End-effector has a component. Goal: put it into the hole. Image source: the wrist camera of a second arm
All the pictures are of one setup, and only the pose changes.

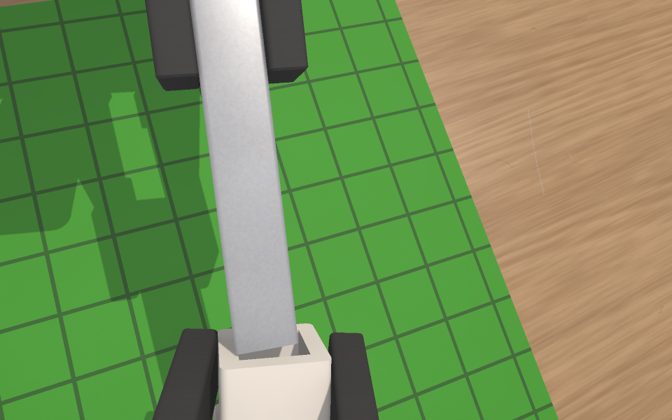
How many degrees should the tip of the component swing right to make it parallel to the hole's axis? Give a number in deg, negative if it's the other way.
-7

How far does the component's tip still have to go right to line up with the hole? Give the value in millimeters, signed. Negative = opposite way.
2

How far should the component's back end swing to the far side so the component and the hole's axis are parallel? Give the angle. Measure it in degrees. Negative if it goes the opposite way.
-1

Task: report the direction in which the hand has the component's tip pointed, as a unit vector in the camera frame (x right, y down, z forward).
[0.10, 0.99, 0.12]

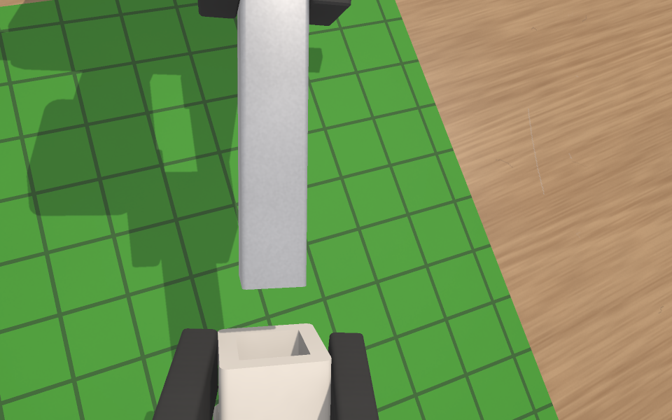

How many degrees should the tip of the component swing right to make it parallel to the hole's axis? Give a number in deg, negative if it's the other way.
0

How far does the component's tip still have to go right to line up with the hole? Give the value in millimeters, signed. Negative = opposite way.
0

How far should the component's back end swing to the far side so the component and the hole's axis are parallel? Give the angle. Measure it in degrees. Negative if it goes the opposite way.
0

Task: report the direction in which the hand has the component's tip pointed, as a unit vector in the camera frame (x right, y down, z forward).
[-0.02, 0.99, 0.12]

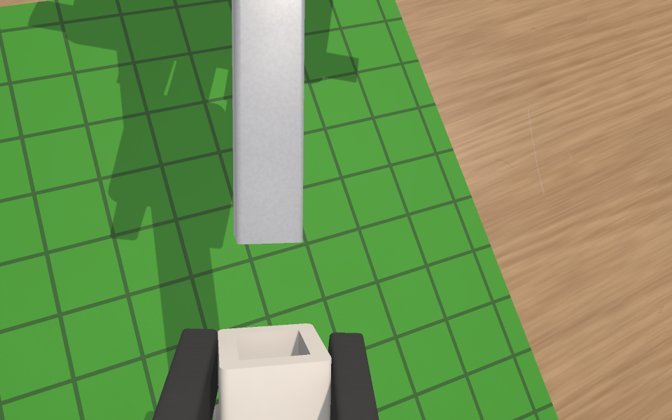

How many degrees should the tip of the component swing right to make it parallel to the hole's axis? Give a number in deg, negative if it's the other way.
0

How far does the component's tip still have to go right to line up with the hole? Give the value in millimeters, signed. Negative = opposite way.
1

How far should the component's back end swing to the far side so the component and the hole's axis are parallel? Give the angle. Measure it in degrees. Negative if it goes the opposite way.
0

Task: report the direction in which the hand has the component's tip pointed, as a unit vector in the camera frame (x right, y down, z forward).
[-0.02, 0.99, 0.12]
